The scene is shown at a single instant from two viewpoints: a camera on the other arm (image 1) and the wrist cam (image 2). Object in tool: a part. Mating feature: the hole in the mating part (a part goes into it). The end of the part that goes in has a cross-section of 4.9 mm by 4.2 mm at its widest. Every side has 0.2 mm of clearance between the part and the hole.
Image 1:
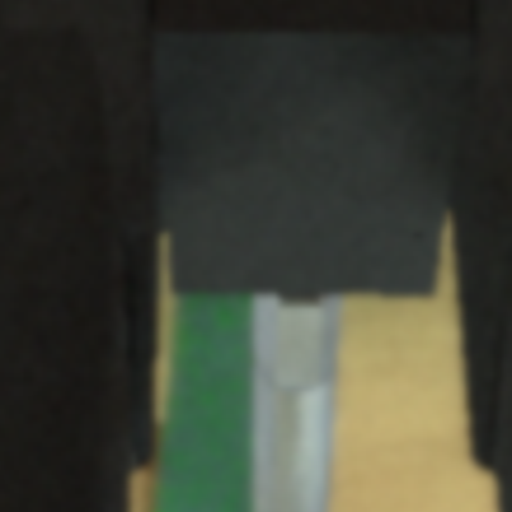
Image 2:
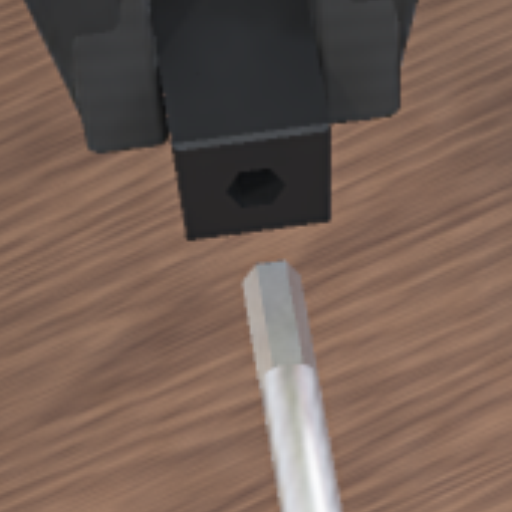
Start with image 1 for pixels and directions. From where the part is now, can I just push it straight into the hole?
Yes. It's lined up and straight, so push it straight in.
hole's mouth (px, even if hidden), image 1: (301, 190)
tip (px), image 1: (298, 269)
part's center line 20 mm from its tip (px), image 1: (293, 426)
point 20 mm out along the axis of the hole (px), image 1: (295, 361)
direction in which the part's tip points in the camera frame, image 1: [0.00, -0.63, -0.78]
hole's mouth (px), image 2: (256, 188)
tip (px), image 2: (270, 275)
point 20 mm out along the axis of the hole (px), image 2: (291, 396)
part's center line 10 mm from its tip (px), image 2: (288, 380)
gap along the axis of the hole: 9 mm
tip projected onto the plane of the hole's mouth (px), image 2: (255, 188)
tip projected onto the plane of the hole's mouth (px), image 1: (301, 190)
